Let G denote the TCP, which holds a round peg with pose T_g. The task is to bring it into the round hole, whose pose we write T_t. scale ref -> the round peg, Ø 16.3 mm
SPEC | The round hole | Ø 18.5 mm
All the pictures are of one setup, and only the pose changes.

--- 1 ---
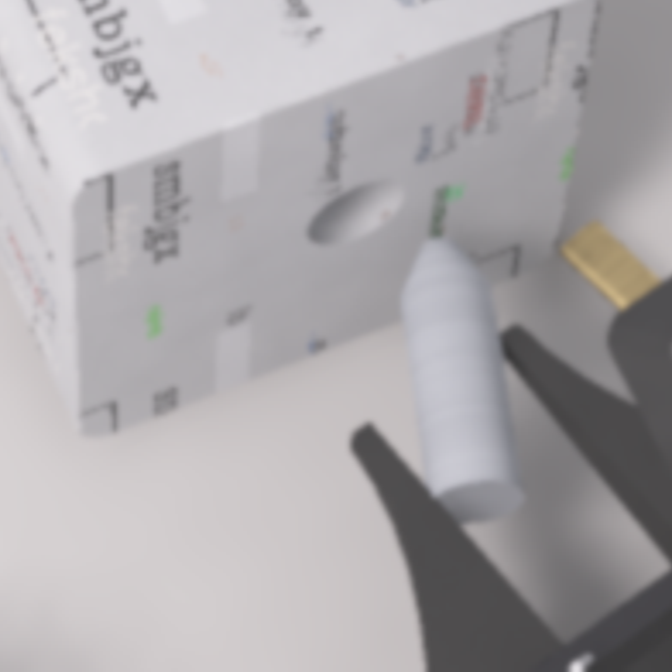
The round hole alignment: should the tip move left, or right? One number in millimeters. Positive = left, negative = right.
+10.1

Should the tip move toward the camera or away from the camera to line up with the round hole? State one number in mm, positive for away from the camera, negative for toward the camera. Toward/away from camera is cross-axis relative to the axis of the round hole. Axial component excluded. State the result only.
-21.7
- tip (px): [439, 247]
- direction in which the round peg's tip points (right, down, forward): [-0.10, -0.79, 0.60]

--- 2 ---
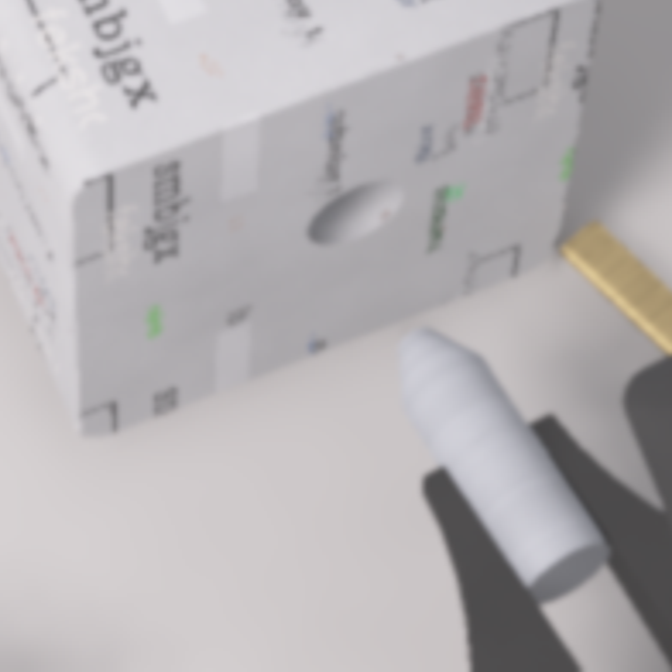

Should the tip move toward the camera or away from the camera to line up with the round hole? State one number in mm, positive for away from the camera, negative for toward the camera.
-4.6
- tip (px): [414, 339]
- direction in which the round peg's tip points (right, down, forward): [-0.48, -0.69, 0.55]

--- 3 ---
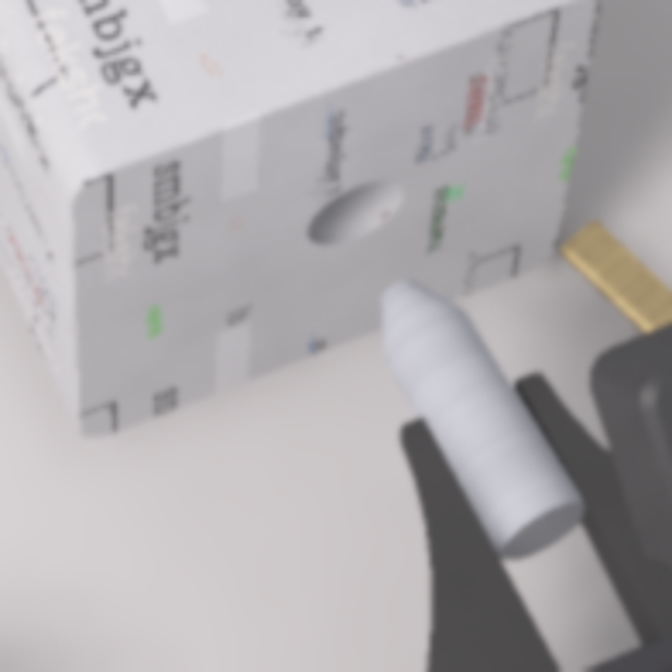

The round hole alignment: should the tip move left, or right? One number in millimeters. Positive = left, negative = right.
+0.2

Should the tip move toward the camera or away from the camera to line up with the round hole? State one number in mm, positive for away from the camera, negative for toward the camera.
-1.7
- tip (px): [397, 291]
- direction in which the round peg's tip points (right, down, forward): [-0.46, -0.72, 0.52]

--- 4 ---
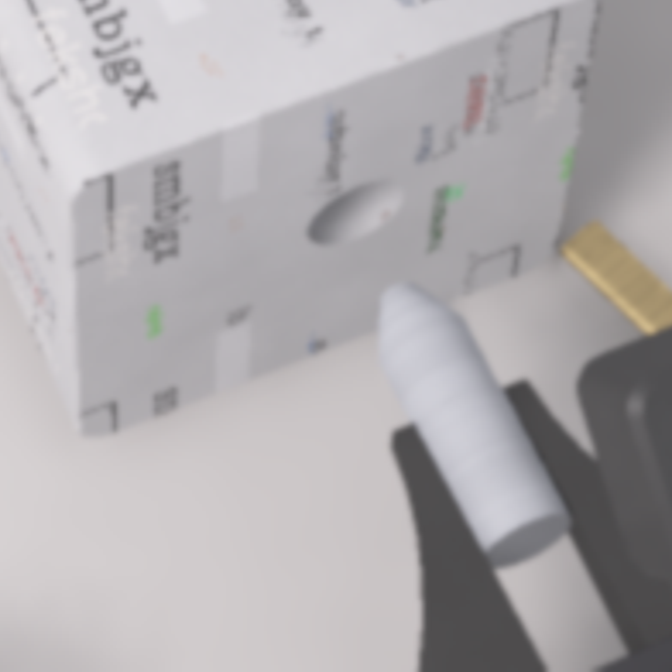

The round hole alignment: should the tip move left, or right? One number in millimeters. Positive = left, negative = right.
0.0

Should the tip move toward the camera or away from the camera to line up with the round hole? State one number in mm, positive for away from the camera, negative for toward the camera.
0.0
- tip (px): [397, 293]
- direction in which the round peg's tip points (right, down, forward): [-0.40, -0.74, 0.54]

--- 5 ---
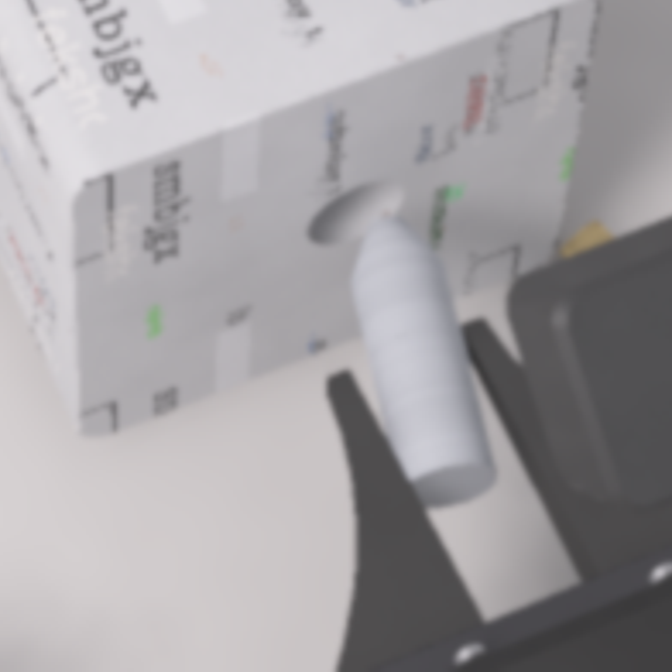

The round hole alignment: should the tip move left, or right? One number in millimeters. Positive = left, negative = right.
+3.6

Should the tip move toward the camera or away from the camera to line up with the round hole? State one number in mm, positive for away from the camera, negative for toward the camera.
+0.7
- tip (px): [385, 224]
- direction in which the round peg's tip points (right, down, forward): [-0.19, -0.79, 0.58]

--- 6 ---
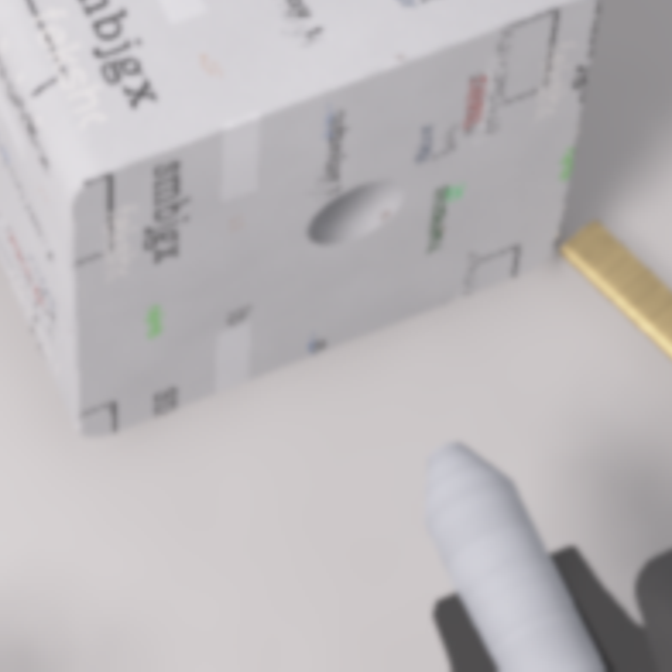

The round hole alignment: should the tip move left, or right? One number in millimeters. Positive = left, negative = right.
-5.1
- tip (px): [445, 452]
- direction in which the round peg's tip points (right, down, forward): [-0.38, -0.75, 0.55]

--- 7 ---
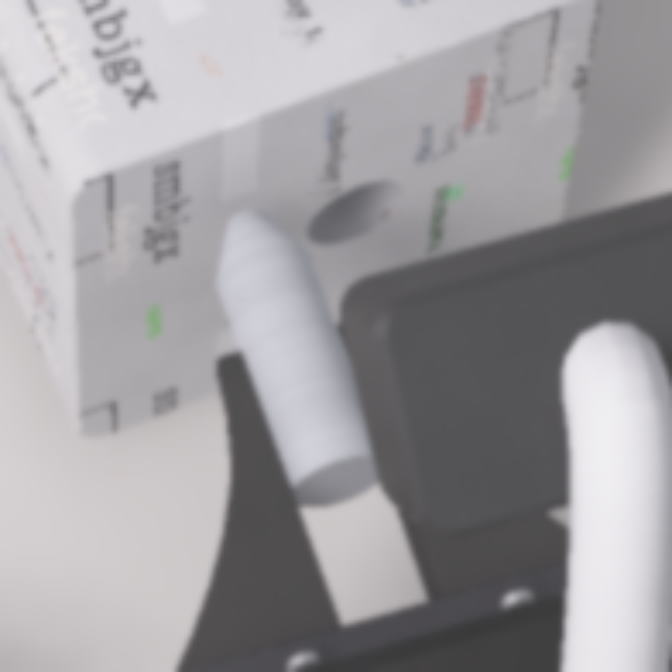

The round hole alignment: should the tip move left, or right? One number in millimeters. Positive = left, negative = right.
-17.1

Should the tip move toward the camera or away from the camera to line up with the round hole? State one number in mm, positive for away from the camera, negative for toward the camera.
+24.8
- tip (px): [246, 220]
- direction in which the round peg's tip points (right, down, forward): [-0.30, -0.77, 0.57]

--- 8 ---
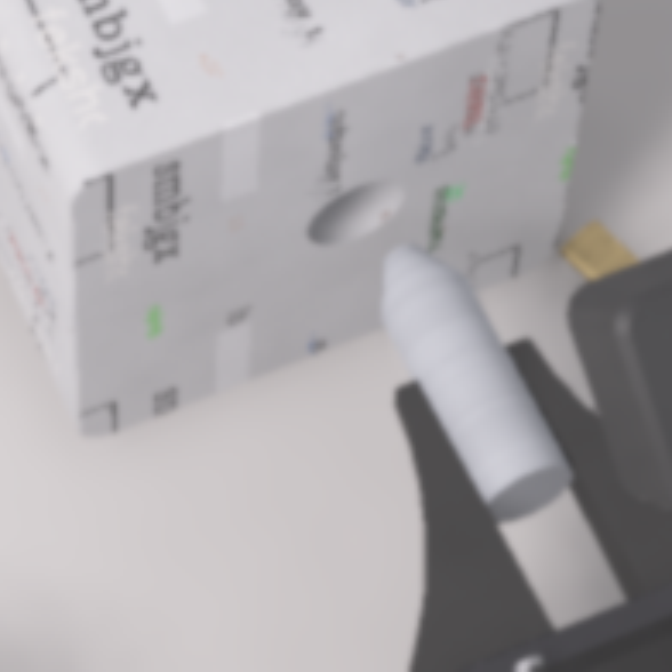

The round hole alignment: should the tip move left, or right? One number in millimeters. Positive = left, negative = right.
+3.6

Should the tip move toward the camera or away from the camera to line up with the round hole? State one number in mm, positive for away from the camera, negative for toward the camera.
-4.1
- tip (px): [401, 255]
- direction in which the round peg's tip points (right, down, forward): [-0.40, -0.72, 0.57]
